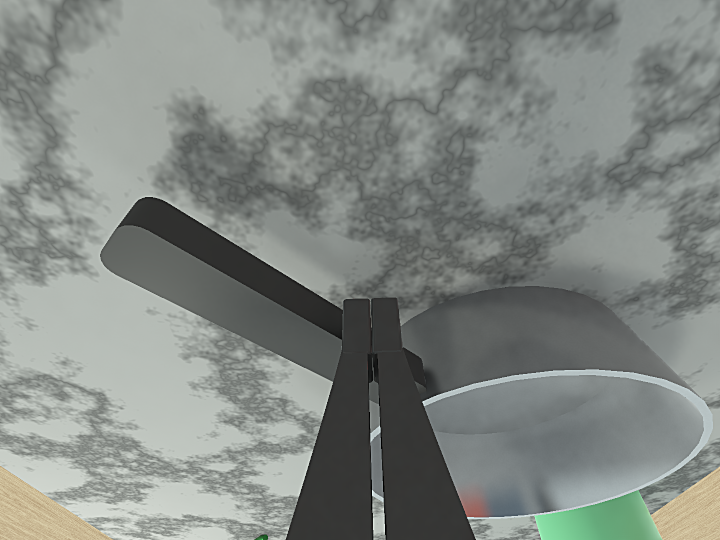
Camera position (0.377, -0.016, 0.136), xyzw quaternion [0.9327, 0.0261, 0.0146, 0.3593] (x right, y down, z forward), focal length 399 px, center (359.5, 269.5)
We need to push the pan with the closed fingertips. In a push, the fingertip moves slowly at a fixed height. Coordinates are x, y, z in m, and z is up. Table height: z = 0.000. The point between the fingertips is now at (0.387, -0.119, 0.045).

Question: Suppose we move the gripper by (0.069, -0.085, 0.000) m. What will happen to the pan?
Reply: It slides along with almost no turn.

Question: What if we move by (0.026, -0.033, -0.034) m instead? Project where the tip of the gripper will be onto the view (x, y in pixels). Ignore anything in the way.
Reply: (418, 308)

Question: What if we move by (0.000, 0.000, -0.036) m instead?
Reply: (368, 247)
